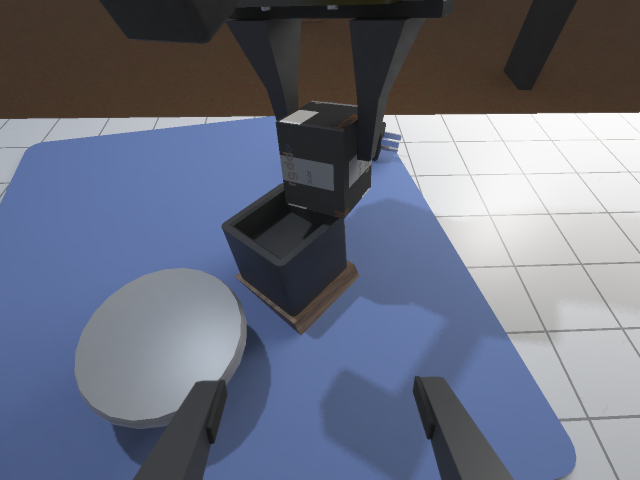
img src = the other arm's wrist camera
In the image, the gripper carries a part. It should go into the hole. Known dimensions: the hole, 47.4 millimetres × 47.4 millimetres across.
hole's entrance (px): (282,218)
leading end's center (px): (329,196)
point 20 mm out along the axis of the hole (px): (276,195)
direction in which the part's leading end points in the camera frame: [0.05, 0.79, 0.61]
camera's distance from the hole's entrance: 23.0 cm
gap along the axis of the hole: 6.0 mm
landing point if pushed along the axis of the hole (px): (330,202)
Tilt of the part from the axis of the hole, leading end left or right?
left
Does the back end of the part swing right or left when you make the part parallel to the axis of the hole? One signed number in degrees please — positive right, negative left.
-3.3
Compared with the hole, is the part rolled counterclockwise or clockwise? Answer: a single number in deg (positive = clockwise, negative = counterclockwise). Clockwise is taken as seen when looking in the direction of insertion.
-14.1
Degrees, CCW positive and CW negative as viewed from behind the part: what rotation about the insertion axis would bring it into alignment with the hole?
-14.1°
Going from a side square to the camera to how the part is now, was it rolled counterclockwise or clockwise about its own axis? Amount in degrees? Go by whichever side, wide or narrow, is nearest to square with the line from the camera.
28.4° clockwise
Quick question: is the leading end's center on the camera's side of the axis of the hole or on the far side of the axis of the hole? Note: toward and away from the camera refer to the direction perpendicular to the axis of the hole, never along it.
far side
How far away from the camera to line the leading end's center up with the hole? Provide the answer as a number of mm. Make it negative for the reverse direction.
-8.8
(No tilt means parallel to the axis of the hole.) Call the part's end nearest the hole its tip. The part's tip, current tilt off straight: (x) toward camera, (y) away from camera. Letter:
x
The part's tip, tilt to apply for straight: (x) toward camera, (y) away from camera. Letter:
y
